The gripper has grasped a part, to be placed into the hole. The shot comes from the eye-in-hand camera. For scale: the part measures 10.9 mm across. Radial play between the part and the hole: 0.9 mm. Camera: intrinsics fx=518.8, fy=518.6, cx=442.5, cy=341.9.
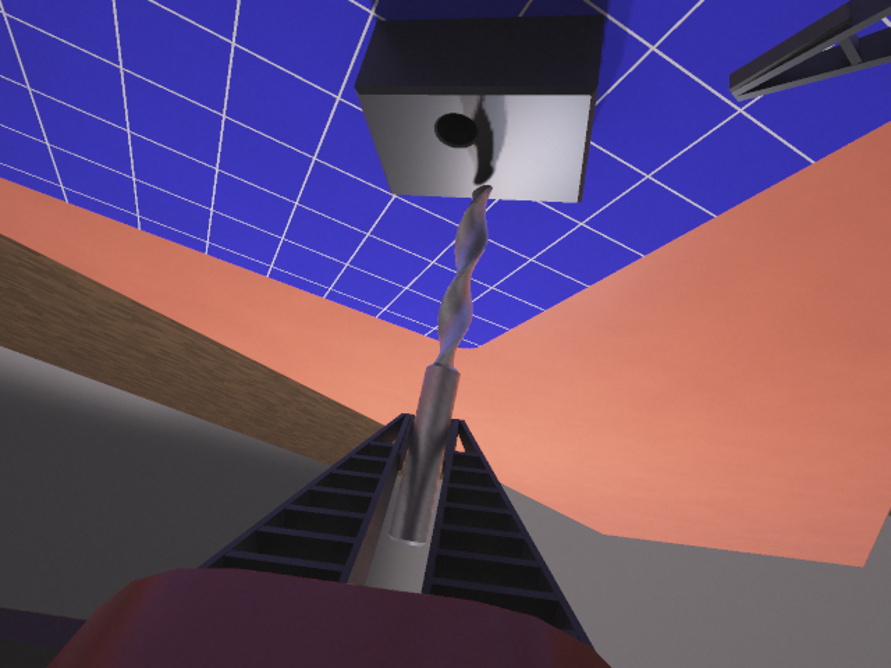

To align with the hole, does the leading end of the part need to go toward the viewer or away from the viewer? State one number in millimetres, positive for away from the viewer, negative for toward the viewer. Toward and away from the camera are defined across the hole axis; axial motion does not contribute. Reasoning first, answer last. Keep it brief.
Leading end at (481, 191), hole at (456, 131)
Gap along the axis ≈ 3.7 mm
Pushed straight in, it lands at (483, 183)
Its miss has a component of 45.1 px away from the viewer
Scale that way ≈ 2.21 px/mm
Offset = 45.1 / 2.21 = 20.4 mm
Answer: -20.4
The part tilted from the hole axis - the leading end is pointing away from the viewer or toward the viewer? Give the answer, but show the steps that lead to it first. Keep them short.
If it were straight, the part would be seen about 50° from end-on
It's seen about 58° from end-on
Its rear end leans 58 - 50 = 8° away from the viewer, so its leading end points toward the viewer
Answer: Toward
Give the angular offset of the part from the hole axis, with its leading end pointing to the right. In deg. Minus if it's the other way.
1
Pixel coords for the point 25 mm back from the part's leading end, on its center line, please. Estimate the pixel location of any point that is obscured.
(467, 257)
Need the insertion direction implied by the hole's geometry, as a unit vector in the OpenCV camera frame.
[0.18, -0.90, 0.39]
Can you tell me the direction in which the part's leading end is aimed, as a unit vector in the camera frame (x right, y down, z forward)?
[0.21, -0.94, 0.27]
